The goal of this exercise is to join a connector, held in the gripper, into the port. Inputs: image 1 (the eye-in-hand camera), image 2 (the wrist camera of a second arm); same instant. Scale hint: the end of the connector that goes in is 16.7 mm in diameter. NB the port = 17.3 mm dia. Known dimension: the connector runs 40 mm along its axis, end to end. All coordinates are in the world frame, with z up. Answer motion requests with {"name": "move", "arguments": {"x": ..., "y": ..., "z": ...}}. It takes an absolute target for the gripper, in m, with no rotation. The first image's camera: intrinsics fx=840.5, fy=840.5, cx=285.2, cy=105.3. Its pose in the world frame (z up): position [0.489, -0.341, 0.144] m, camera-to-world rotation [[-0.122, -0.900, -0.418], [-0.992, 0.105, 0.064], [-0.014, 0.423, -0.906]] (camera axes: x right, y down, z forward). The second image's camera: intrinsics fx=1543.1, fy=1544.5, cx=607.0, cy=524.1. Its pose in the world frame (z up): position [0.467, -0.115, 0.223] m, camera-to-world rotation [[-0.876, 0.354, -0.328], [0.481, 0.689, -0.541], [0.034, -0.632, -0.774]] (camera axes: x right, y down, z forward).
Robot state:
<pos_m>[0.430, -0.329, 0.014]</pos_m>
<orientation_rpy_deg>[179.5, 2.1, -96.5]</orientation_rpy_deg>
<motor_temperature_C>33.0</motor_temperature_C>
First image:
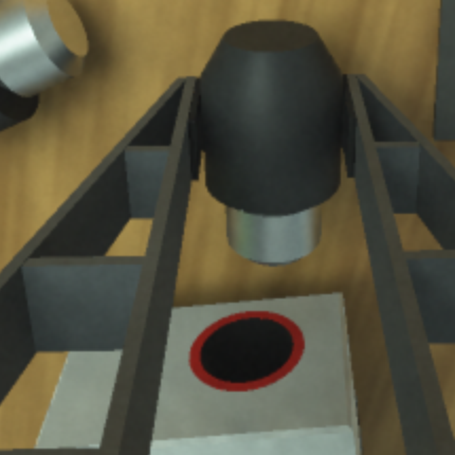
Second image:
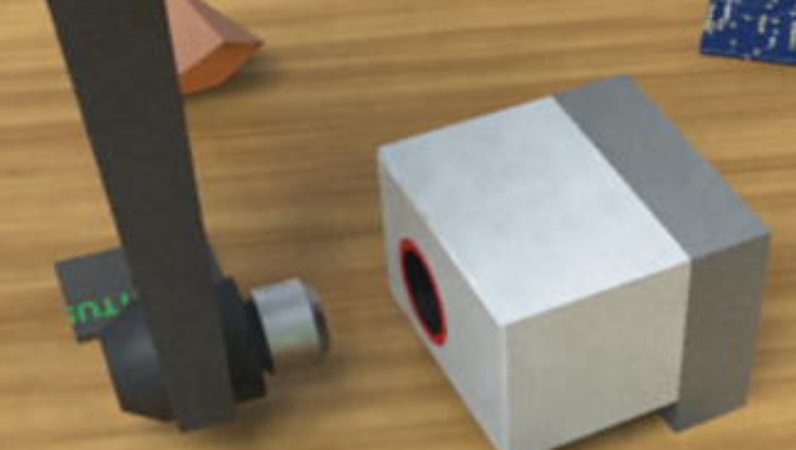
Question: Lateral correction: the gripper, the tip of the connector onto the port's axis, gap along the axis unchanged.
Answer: {"name": "move", "arguments": {"x": 0.430, "y": -0.322, "z": 0.019}}
